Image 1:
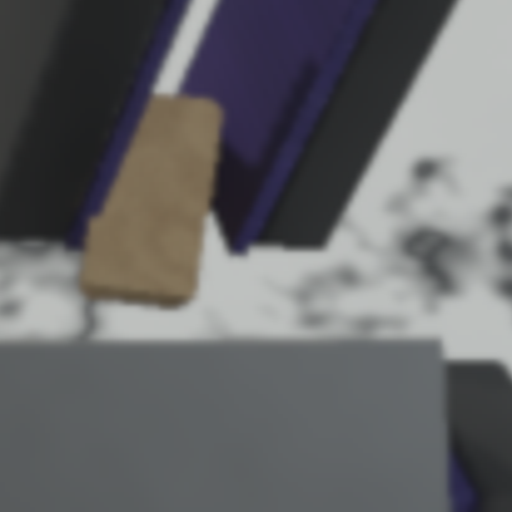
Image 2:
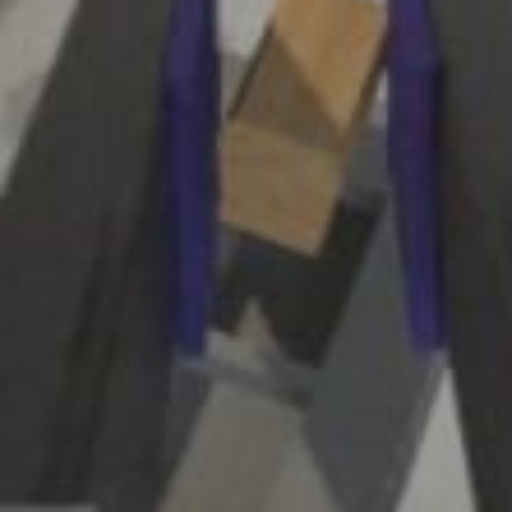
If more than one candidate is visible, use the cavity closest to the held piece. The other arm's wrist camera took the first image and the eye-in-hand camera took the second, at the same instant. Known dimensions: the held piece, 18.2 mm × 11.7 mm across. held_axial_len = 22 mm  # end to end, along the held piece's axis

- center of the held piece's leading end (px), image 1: [133, 302]
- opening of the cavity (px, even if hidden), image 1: [160, 369]
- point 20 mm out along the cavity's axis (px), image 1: [158, 176]
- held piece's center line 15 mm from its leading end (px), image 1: [152, 164]
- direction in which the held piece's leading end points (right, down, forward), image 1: [-0.14, 0.99, -0.11]
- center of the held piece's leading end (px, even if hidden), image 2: [291, 161]
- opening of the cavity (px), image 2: [292, 256]
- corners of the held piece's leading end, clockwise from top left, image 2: [275, 79], [360, 112], [308, 247], [218, 212]
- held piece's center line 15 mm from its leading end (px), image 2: [307, 95]
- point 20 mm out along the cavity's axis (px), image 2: [288, 159]
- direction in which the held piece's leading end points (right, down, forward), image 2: [-0.10, 0.59, 0.80]
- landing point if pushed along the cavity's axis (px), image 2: [292, 195]
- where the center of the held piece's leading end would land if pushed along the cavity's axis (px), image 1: [134, 372]
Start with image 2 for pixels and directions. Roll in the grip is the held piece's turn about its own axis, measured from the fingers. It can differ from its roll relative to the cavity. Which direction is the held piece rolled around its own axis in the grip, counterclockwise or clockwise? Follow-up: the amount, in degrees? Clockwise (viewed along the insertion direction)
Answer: 21° clockwise
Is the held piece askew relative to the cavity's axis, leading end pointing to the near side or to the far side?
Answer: far side
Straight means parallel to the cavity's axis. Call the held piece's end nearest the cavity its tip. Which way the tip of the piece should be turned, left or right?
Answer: It should be turned to the right.
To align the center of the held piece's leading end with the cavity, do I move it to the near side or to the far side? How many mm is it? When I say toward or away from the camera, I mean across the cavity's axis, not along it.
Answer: 7.0 mm to the near side
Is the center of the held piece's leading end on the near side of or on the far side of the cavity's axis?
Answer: far side
